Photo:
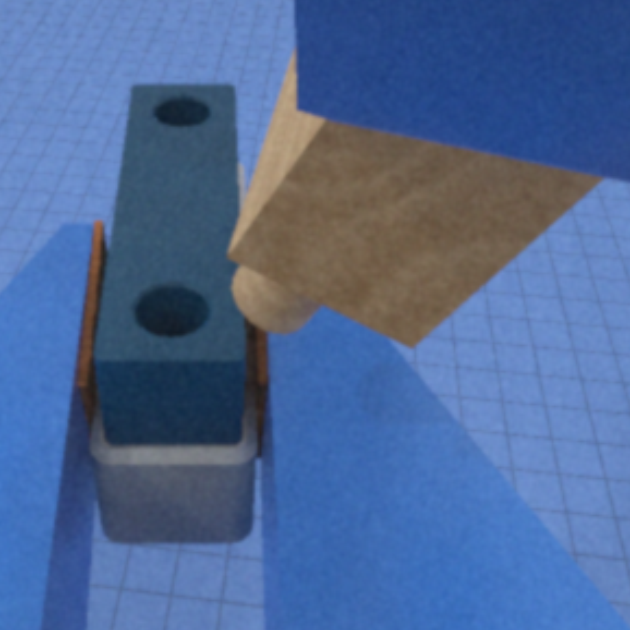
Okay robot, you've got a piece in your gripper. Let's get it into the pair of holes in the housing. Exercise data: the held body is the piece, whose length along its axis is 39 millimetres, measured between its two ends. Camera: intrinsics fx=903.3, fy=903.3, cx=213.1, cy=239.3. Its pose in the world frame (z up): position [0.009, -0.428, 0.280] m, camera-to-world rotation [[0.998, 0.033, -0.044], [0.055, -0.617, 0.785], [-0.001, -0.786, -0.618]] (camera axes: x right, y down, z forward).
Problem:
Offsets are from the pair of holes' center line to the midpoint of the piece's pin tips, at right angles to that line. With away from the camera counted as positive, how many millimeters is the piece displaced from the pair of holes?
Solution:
-11.1 mm
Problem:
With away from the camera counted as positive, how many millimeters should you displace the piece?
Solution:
11.1 mm
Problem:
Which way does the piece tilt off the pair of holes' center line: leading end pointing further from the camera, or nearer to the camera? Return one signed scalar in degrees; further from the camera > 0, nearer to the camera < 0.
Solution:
11.5
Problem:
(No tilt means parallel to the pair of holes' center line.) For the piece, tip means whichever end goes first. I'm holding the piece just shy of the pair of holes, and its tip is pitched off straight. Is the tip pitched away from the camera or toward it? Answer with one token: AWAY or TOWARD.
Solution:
AWAY
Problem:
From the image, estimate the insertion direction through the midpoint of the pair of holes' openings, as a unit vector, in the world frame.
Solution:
[0.00, 0.01, -1.00]
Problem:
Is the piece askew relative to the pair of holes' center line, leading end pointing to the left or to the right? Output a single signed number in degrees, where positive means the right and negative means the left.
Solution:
-23.6
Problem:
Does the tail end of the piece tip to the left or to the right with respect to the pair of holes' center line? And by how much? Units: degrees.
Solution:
23.6° right
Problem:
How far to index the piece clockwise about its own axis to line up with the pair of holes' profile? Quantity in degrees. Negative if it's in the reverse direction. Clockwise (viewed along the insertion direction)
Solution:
-12.5
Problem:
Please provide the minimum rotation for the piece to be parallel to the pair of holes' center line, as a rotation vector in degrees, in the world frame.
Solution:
[-10, -24, 0]
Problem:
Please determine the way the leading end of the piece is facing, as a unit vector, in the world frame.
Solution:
[-0.41, 0.19, -0.89]
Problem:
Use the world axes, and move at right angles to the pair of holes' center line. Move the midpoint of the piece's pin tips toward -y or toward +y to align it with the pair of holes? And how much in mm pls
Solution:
10.8 mm +y
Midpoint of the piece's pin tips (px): (306, 156)
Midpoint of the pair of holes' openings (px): (177, 195)
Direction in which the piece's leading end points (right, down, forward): [-0.39, 0.58, 0.72]
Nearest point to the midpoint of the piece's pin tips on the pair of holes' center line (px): (174, 96)
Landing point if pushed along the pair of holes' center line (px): (298, 260)
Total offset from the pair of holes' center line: 17.4 mm
